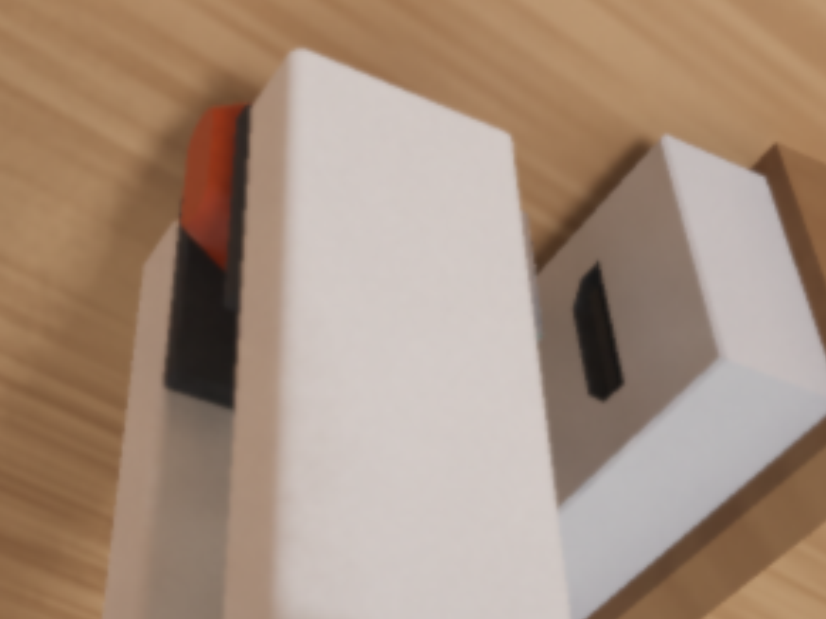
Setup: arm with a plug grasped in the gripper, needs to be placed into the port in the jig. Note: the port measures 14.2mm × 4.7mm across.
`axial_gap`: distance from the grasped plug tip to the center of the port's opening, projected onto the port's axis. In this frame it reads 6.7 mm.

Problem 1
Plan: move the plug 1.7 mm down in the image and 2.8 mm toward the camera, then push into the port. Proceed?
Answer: Not yet. Roll the plug 2° counterclockwise, as seen from its back end. Then make that move, and guide it straight in.
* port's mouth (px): (595, 335)
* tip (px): (522, 287)
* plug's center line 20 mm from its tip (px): (320, 211)
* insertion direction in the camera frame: [0.88, 0.34, 0.34]
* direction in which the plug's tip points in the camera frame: [0.88, 0.34, 0.34]
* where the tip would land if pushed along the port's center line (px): (586, 311)
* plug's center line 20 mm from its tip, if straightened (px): (320, 211)
